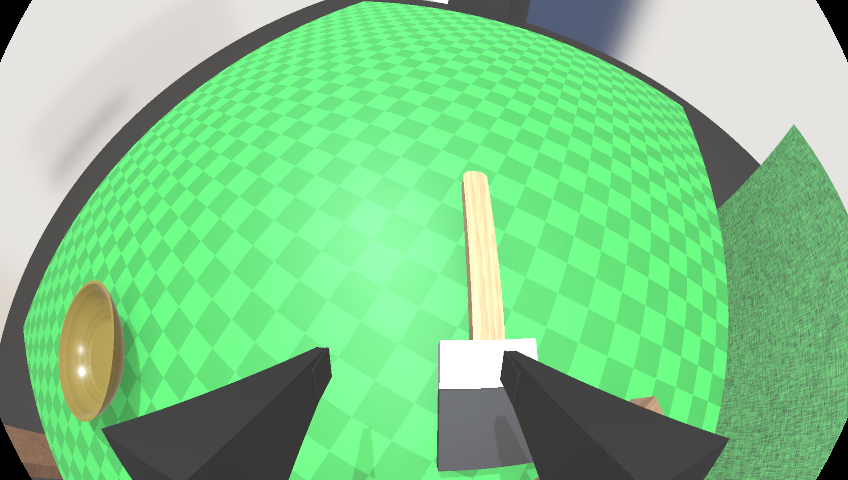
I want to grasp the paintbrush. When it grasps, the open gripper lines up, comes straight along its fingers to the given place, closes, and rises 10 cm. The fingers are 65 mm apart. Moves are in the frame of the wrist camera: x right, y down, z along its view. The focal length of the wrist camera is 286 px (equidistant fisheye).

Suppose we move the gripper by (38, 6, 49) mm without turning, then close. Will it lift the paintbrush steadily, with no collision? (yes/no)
yes

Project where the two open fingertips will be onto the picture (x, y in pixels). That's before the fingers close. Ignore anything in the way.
(429, 338) and (542, 334)

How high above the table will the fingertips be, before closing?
11 mm

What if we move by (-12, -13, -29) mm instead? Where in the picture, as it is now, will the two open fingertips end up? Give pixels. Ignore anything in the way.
(260, 356) and (490, 370)

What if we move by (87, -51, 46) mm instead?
(522, 231) and (617, 235)
